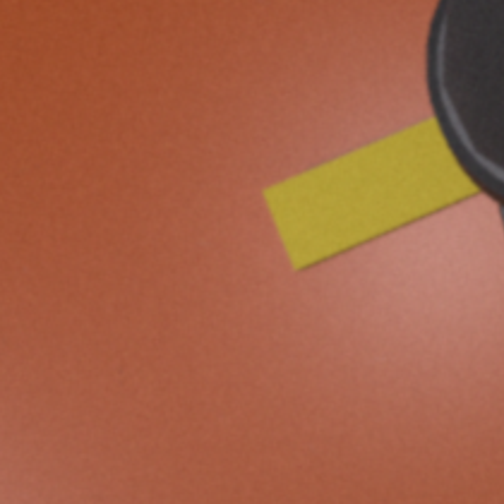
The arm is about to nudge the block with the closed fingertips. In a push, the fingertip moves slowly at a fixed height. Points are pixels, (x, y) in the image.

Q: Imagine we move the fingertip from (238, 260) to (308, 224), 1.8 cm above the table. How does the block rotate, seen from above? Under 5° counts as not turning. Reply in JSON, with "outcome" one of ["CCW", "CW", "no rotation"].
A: {"outcome": "no rotation"}
